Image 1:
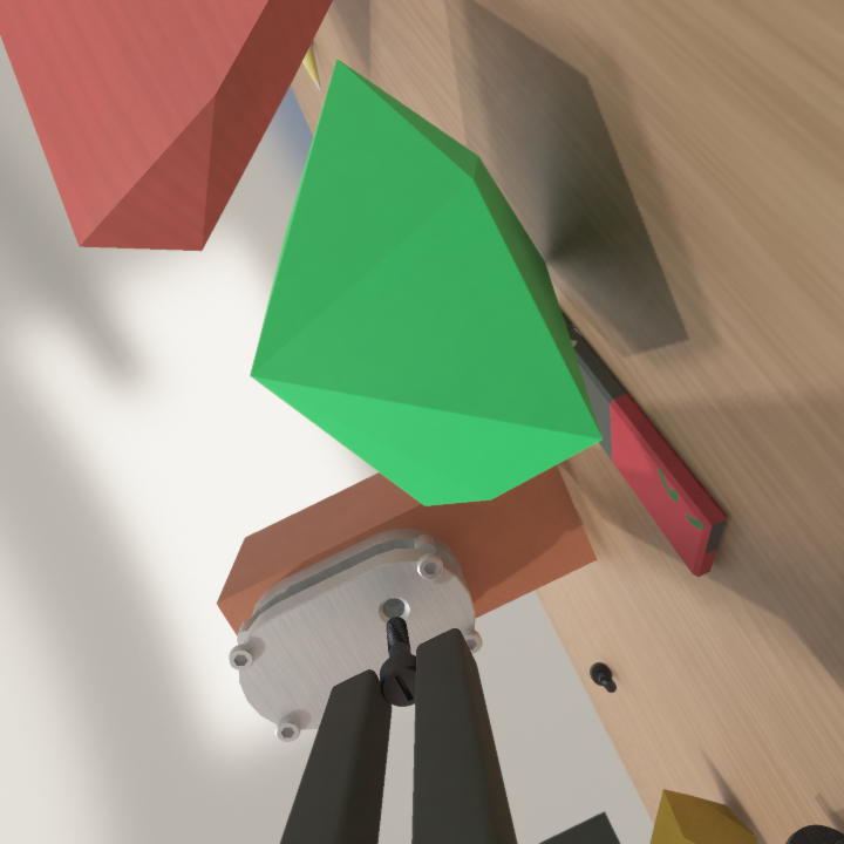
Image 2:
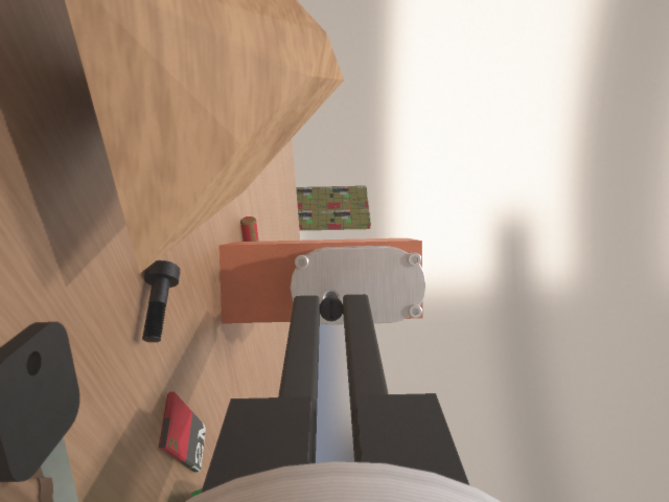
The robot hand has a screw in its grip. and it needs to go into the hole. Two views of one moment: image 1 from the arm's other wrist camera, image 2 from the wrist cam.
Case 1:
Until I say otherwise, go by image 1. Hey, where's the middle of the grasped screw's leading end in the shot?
(396, 625)
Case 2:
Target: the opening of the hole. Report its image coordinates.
(394, 610)
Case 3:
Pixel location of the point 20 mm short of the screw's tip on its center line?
(403, 681)
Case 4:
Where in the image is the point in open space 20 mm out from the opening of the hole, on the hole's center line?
(399, 660)
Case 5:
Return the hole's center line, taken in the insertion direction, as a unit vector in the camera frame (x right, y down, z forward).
[-0.11, -0.23, 0.97]
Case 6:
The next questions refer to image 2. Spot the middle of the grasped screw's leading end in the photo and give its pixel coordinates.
(331, 300)
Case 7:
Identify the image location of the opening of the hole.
(331, 297)
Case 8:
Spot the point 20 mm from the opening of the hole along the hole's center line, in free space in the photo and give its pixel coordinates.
(332, 305)
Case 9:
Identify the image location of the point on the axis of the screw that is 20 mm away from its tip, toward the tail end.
(331, 308)
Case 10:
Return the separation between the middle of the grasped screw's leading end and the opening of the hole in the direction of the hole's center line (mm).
6.9 mm
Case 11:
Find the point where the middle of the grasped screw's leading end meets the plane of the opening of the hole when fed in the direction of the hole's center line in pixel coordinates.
(331, 298)
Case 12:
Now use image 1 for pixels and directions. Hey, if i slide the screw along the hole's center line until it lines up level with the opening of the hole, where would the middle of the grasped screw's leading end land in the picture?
(394, 609)
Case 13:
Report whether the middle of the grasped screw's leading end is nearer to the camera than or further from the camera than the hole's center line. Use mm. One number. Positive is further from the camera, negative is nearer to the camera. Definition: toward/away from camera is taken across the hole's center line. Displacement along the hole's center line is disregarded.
-0.2
